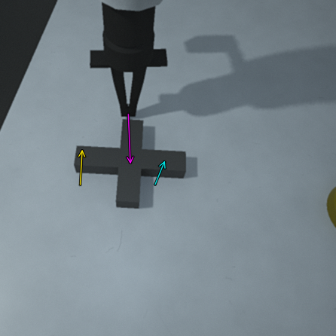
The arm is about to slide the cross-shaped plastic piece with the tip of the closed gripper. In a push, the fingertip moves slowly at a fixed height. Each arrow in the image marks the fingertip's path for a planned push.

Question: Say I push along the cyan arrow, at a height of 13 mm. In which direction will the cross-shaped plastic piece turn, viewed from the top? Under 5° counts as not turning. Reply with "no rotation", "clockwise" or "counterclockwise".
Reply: counterclockwise

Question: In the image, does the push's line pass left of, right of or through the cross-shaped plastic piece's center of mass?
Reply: Right of it
